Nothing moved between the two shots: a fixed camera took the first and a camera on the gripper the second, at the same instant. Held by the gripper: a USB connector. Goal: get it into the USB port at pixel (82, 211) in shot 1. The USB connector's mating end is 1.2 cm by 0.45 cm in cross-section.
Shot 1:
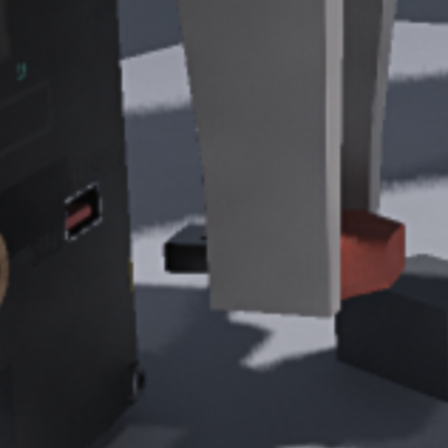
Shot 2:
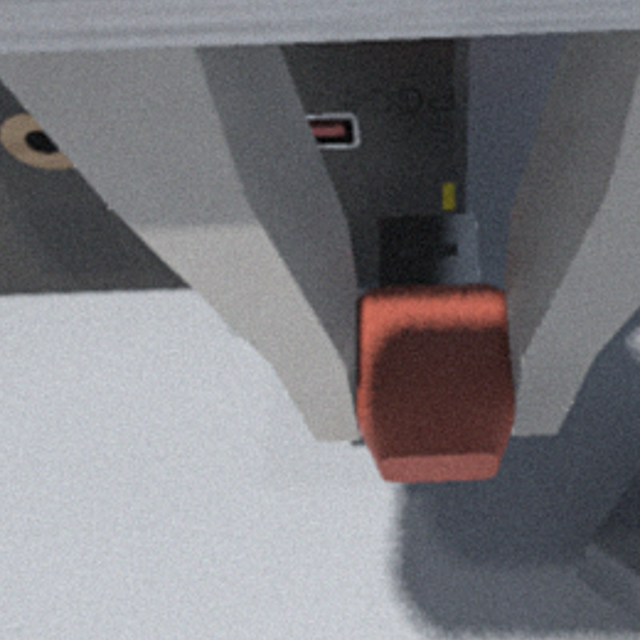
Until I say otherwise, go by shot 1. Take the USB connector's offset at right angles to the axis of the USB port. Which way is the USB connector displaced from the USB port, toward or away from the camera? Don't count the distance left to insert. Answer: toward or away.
away

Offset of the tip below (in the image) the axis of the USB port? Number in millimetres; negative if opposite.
4.6

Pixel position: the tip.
(176, 247)

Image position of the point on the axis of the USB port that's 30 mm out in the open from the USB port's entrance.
(290, 220)

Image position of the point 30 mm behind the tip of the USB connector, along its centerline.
(376, 254)

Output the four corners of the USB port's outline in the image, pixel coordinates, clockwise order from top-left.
(65, 203), (97, 182), (99, 218), (67, 240)

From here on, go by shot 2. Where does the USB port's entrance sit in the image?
(303, 132)

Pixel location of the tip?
(426, 224)

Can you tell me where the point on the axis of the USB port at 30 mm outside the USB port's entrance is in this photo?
(293, 346)

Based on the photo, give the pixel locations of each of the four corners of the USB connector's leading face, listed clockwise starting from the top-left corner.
(378, 215), (475, 211), (474, 233), (380, 237)

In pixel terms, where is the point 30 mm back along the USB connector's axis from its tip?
(437, 443)

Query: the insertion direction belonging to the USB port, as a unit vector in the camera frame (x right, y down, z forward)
[-0.02, -0.87, 0.49]

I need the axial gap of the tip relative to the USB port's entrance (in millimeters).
8.3 mm

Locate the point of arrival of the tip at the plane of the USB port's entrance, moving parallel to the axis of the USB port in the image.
(425, 172)

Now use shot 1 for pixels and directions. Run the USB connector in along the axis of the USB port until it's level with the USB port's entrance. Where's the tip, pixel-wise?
(122, 245)

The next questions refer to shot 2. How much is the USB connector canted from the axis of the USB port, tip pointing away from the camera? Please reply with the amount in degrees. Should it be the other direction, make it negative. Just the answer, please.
1
